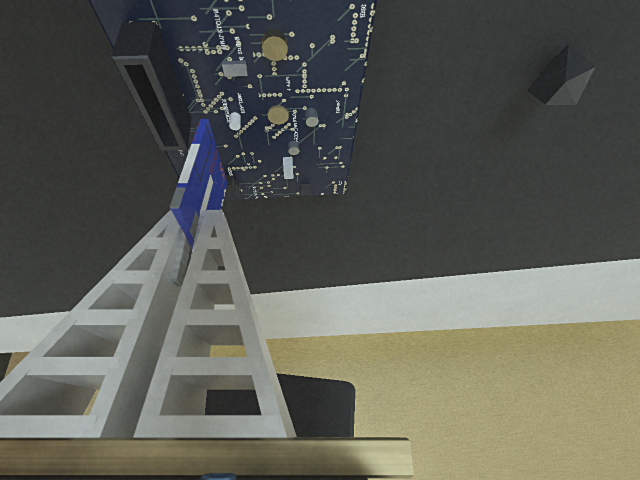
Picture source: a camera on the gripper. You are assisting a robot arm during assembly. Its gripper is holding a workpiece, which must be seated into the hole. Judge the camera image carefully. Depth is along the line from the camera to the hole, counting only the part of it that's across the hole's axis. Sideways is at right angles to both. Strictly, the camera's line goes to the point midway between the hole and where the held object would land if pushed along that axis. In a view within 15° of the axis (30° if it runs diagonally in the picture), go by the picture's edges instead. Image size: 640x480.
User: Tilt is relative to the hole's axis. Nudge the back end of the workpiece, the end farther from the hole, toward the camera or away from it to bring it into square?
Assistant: Away from it
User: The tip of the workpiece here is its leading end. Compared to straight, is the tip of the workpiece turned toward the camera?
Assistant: No
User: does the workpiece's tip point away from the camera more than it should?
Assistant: yes
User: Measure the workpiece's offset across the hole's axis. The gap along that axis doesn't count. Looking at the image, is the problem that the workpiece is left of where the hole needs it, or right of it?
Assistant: It's right of it.
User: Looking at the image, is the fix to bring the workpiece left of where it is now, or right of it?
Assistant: The fix is to bring it left.
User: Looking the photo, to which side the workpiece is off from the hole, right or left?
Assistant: Right
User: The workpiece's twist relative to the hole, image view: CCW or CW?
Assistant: CCW
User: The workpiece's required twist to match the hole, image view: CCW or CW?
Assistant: CW
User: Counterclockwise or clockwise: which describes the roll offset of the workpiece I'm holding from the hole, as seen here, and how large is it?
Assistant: Counterclockwise, 2°.
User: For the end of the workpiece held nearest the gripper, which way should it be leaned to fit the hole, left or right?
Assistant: right
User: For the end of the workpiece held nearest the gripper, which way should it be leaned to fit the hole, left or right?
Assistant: right
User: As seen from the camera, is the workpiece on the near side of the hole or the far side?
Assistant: far
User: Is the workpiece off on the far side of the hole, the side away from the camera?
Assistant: Yes
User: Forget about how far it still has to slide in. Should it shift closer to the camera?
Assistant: Yes
